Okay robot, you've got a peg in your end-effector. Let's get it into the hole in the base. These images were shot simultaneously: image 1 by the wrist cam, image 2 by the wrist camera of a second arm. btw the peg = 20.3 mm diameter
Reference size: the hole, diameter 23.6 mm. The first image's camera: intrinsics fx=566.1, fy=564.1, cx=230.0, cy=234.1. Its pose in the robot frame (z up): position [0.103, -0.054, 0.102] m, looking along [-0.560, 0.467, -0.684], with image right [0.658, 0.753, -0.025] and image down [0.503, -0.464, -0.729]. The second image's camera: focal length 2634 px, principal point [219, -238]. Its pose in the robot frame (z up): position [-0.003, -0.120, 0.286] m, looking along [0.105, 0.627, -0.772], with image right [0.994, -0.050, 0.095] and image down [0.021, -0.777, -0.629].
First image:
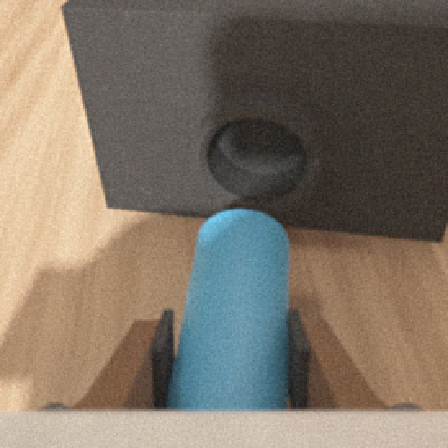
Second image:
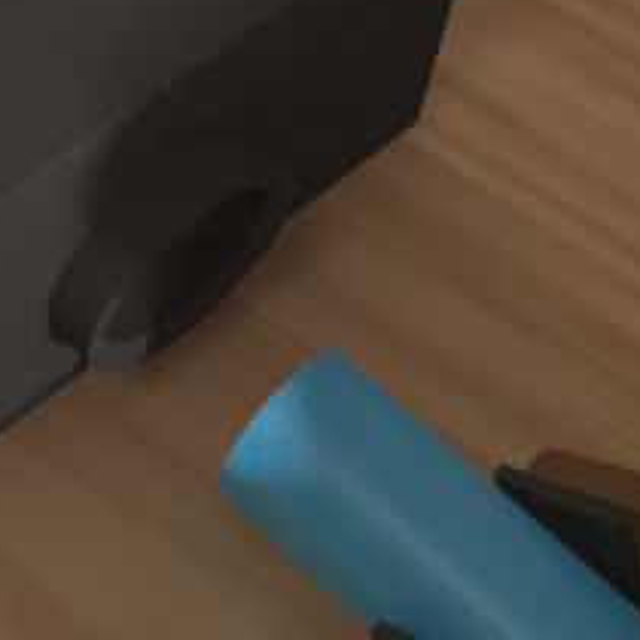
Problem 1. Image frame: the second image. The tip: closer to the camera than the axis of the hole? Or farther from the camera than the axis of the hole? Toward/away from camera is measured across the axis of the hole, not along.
farther
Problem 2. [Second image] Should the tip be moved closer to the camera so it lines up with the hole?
yes
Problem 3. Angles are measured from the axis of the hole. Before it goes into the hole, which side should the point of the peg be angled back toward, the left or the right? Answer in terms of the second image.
It should be angled back toward the right.
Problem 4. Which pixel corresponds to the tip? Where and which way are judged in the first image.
[242, 244]
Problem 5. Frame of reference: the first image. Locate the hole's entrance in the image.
[255, 165]
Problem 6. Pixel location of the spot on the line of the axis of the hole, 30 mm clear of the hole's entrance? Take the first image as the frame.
[231, 257]
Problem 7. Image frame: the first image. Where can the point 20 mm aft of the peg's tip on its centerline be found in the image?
[236, 315]
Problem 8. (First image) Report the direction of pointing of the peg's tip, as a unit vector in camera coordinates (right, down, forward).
[0.08, -0.67, 0.74]
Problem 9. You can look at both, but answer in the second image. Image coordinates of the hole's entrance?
[193, 273]
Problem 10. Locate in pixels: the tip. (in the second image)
[279, 420]
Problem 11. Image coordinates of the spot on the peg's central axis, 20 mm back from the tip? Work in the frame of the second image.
[416, 542]
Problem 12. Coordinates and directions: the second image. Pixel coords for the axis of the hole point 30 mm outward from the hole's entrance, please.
[378, 473]
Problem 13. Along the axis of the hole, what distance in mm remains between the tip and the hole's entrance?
16.2 mm
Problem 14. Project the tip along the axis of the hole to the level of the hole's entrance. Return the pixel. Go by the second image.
[184, 316]
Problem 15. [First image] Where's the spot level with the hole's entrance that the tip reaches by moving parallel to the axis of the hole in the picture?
[254, 198]
